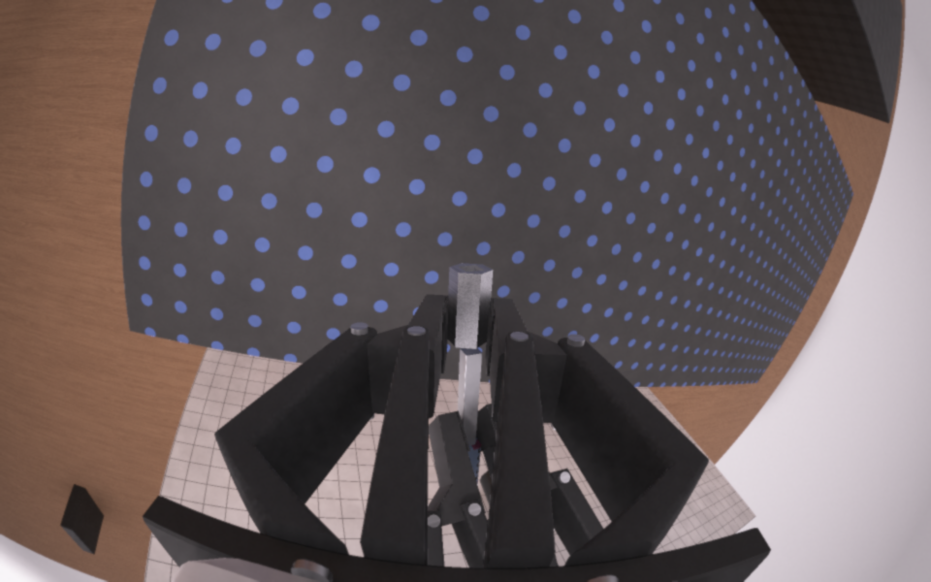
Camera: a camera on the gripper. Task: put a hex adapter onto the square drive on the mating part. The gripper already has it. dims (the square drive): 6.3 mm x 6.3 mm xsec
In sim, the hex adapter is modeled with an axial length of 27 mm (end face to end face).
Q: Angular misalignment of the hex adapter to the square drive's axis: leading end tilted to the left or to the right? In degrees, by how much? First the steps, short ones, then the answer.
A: Leading end at (467, 340)
20 mm back along its center line: (470, 287)
If it were straight, that would be at (469, 287)
The difference has a component of 0.4 px to the right
At about 2.97 px/mm, that's 0.4 / 2.97 = 0.1 mm
Its rear end leans asin(0.1 / 20) = 0° that way
Answer: 0°
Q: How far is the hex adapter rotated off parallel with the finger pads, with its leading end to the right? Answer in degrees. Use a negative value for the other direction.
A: 0
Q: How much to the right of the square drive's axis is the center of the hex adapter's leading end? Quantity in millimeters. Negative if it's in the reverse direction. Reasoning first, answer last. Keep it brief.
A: Leading end at (467, 340), square drive at (470, 350)
Gap along the axis ≈ 4.3 mm
Pushed straight on, it lands at (466, 351)
Its miss has a component of 4.3 px to the left
Scale that way ≈ 2.76 px/mm
Offset = 4.3 / 2.76 = 1.6 mm
Answer: -1.6
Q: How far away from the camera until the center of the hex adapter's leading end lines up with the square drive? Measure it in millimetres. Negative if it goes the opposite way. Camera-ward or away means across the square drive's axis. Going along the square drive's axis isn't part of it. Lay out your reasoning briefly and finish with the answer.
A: Leading end at (467, 340), square drive at (470, 350)
Gap along the axis ≈ 4.3 mm
Pushed straight on, it lands at (466, 351)
Its miss has a component of 1.0 px nearer to the camera
Scale that way ≈ 1.3 px/mm
Offset = 1.0 / 1.3 = 0.8 mm
Answer: 0.8
